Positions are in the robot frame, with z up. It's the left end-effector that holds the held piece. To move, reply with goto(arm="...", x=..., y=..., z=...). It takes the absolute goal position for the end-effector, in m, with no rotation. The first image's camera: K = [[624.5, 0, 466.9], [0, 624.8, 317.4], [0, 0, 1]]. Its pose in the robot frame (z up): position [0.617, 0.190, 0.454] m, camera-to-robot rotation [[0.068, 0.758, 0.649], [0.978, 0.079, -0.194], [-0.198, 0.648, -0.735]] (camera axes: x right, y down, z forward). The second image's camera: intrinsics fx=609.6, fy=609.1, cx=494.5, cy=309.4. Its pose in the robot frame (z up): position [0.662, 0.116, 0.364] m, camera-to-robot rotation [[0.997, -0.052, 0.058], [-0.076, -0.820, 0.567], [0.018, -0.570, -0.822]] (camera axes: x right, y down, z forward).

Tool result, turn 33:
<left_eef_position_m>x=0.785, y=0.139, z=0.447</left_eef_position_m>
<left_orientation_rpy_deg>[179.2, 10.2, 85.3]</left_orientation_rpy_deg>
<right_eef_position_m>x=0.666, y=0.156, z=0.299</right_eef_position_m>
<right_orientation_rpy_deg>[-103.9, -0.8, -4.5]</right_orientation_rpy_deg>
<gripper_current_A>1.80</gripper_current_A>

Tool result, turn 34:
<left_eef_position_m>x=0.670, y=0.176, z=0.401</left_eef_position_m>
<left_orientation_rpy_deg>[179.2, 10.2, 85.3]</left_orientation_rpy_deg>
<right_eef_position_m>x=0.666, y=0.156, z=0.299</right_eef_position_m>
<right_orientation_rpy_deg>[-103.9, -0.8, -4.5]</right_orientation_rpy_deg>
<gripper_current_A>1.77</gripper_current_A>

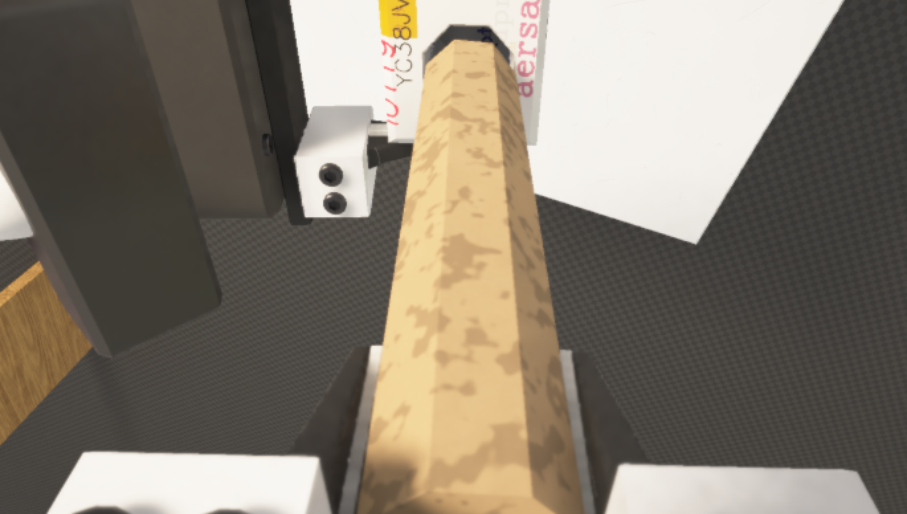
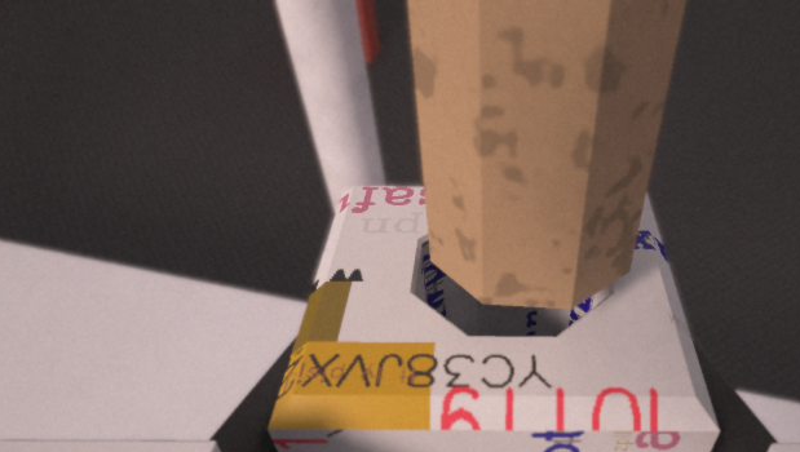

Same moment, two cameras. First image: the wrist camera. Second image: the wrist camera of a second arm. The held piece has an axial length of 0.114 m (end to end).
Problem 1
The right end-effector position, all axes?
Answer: x=0.666, y=0.156, z=0.299
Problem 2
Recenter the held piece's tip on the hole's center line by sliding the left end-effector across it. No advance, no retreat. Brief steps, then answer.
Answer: Now at x=0.670, y=0.176, z=0.401
Move by x=-0.002, y=0.000, z=0.000
x: 0.670 - 0.002 = 0.668
y: 0.176 + 0.000 = 0.176
z: 0.401 + 0.000 = 0.401
Answer: goto(arm="left", x=0.668, y=0.176, z=0.401)
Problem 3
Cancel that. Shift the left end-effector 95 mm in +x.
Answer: goto(arm="left", x=0.765, y=0.176, z=0.401)
